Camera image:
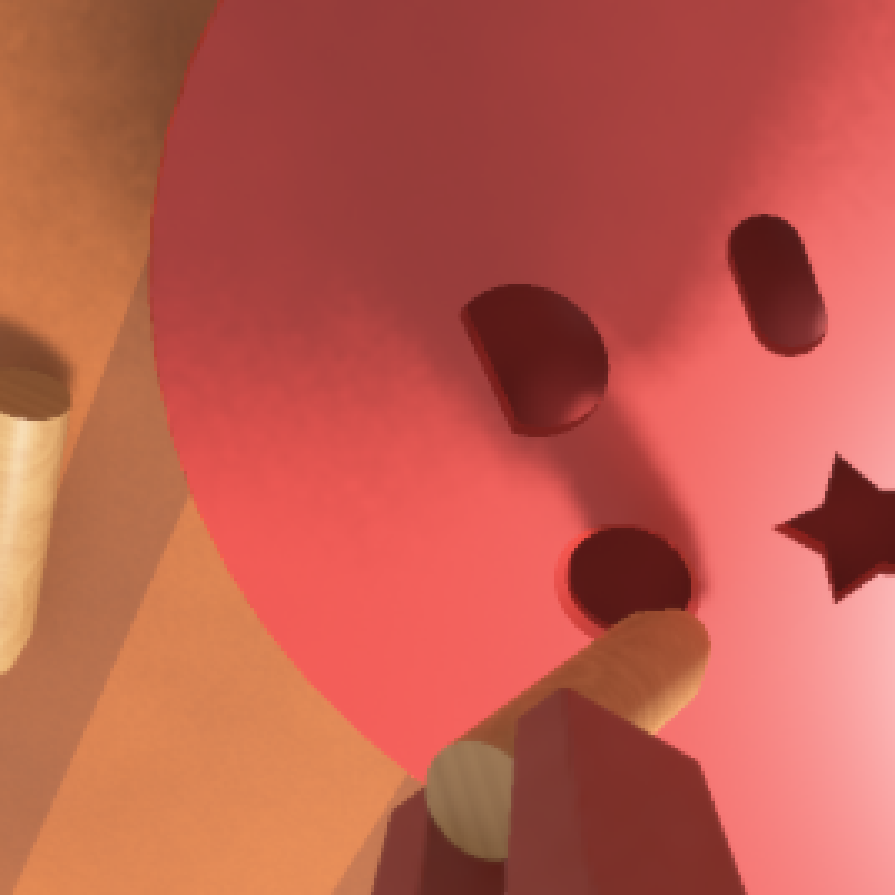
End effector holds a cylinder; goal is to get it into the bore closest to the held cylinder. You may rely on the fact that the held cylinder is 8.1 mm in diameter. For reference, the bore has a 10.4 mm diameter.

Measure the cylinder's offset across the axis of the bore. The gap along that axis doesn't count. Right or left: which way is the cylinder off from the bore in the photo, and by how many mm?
Right, 5 mm
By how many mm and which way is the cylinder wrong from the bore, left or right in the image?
5 mm right
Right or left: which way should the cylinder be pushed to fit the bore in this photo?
It should be pushed to the left.
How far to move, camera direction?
1 mm toward the camera.
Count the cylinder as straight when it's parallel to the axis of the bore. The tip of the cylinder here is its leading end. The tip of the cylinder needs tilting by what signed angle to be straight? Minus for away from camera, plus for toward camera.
+9°
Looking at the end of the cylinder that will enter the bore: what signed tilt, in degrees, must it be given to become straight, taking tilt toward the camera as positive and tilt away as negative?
9°
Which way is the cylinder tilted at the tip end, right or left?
Right
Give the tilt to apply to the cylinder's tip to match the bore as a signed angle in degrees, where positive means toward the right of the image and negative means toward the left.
-17°
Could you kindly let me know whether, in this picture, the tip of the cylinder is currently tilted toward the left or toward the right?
The tip is tilted toward the right.
